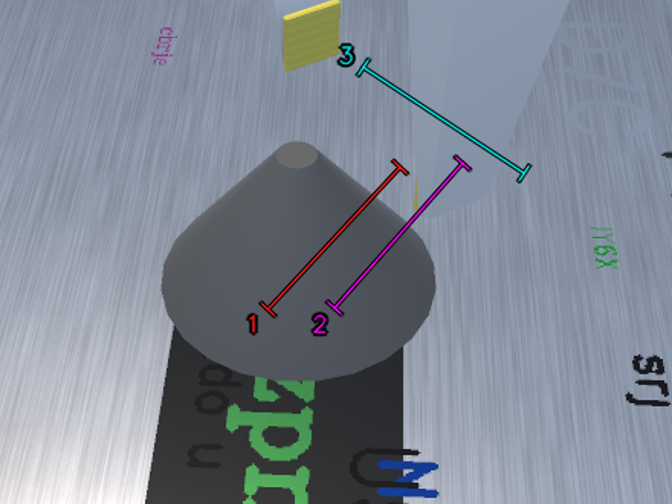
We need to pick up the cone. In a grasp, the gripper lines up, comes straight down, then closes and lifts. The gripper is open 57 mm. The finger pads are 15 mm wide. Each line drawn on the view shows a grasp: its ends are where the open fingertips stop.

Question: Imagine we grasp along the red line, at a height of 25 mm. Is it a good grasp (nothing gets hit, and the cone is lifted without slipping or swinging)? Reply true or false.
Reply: false
